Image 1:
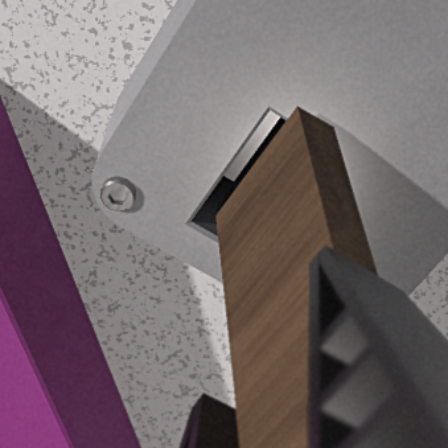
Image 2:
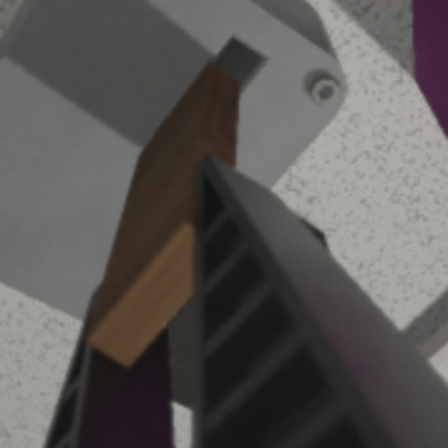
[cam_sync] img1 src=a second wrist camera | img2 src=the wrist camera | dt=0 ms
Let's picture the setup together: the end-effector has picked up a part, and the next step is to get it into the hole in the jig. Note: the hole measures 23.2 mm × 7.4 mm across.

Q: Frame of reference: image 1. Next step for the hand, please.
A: Tilt the part's back end 6 degrees left and 5 degrees closer to the camera, pivoting on its leading end. Move the part 3.8 mm left and 3.1 mm farther from the camera. Then push it straight in.
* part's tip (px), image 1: (273, 172)
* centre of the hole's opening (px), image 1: (248, 181)
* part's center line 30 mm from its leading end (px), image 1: (296, 296)
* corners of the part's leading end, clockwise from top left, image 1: (297, 105), (333, 126), (251, 232), (215, 215)
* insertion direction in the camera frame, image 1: [0.00, -0.59, 0.81]
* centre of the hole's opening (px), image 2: (209, 97)
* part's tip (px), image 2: (188, 119)
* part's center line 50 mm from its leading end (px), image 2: (159, 272)
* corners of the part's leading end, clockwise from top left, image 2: (209, 60), (240, 82), (168, 174), (138, 154)
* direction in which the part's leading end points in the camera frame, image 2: [0.09, -0.51, 0.86]
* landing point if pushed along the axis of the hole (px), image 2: (187, 112)
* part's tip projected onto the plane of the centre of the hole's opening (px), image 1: (273, 164)
